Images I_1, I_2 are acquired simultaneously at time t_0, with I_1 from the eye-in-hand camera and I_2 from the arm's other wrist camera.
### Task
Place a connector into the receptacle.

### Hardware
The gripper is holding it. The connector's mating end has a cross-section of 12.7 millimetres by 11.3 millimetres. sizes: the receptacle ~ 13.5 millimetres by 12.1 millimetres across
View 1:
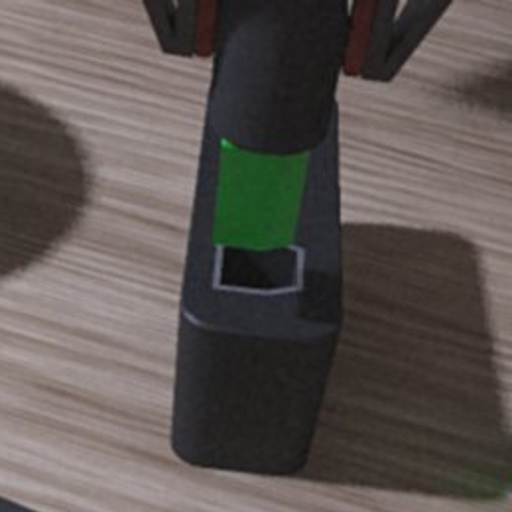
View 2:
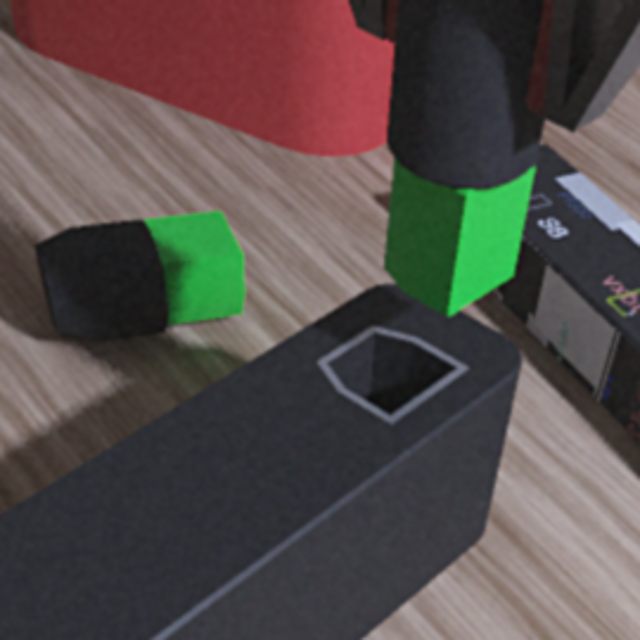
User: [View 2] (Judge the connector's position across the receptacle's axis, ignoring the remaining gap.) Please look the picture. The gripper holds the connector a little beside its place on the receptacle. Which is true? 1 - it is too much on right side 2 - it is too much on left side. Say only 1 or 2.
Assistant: 1
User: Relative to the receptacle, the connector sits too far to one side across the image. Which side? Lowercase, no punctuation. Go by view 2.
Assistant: right
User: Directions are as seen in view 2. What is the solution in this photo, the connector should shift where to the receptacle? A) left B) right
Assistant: A
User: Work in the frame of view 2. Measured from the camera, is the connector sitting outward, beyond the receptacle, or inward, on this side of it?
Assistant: Outward
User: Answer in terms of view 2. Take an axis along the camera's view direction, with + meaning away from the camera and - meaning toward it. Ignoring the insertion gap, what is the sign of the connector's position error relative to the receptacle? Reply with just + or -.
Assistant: +
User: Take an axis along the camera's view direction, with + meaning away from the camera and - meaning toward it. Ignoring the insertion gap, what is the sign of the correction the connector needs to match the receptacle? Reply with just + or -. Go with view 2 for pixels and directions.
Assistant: -
